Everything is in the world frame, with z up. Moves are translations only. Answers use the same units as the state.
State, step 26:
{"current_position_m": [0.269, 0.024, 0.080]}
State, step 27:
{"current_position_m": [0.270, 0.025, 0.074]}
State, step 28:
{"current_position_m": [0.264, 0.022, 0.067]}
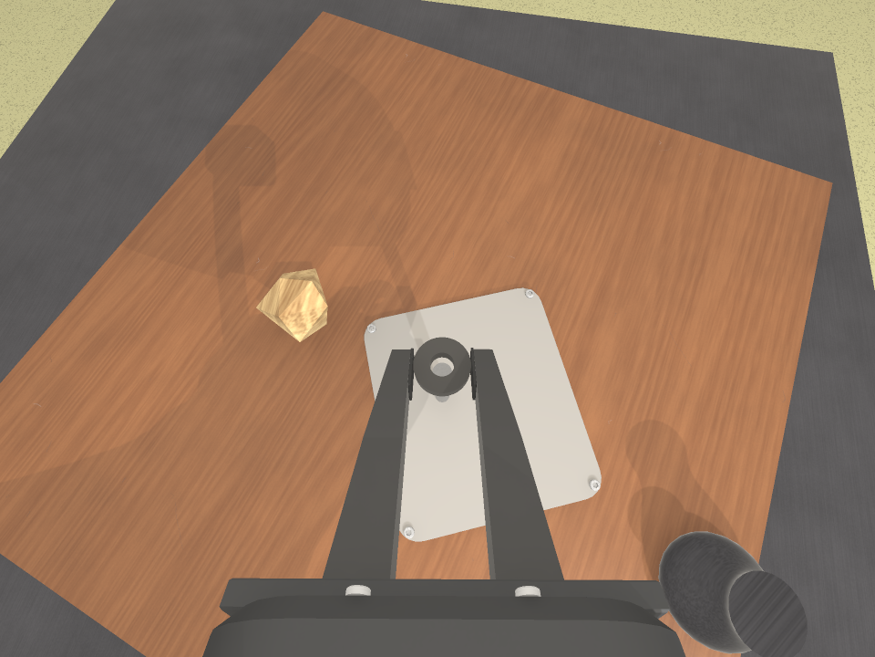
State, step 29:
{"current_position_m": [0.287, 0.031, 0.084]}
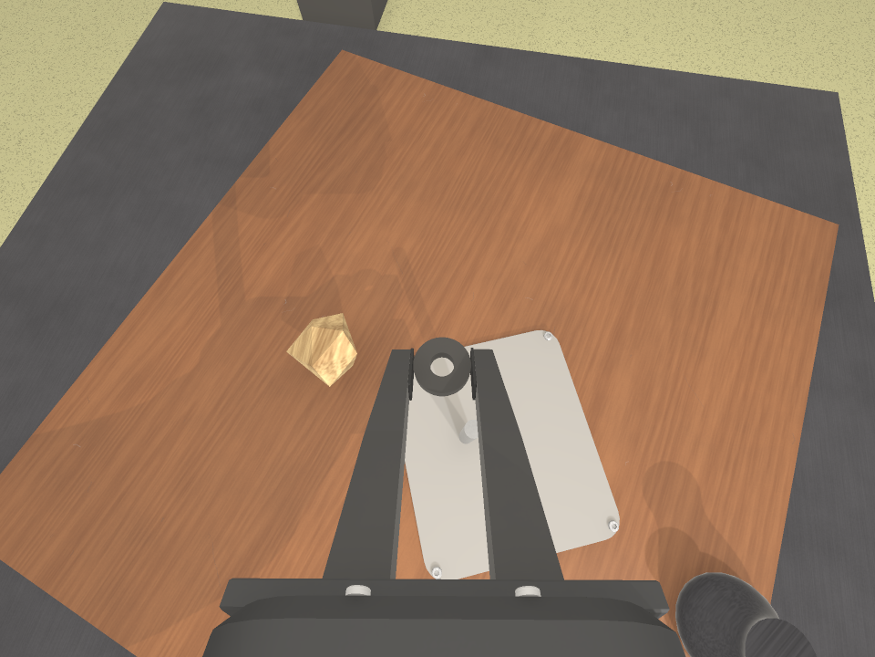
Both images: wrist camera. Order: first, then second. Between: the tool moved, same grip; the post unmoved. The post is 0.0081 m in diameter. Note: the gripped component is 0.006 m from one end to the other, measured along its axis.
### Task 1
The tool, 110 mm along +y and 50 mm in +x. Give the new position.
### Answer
[0.337, 0.141, 0.084]

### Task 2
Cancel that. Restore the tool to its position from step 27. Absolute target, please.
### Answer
[0.270, 0.025, 0.074]
